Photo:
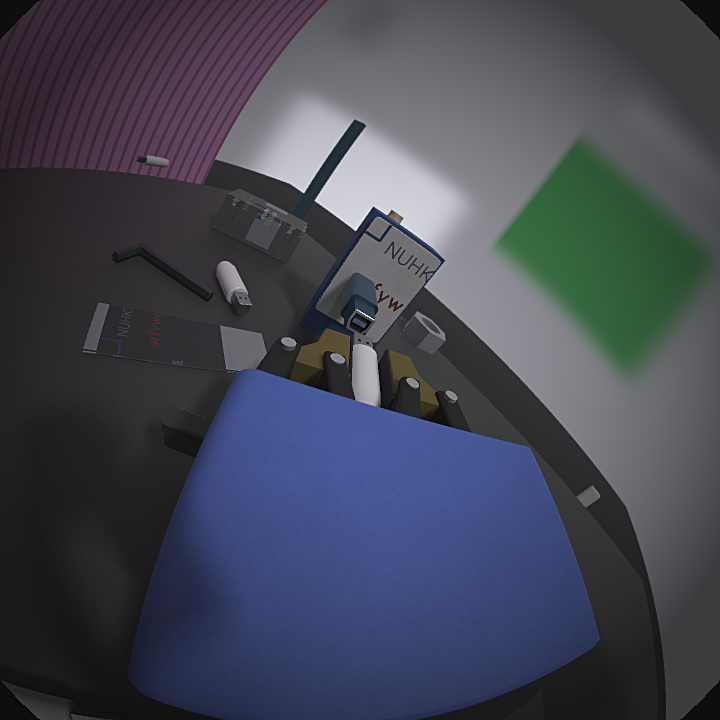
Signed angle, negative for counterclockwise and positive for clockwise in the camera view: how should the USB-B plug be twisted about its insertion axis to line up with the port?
12°
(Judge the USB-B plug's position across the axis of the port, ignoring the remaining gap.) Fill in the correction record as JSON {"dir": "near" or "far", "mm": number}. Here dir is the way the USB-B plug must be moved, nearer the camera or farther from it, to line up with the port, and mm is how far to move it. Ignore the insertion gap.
{"dir": "near", "mm": 3.9}
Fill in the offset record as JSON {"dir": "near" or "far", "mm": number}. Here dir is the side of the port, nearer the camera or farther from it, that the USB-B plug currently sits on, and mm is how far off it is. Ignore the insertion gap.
{"dir": "far", "mm": 3.9}
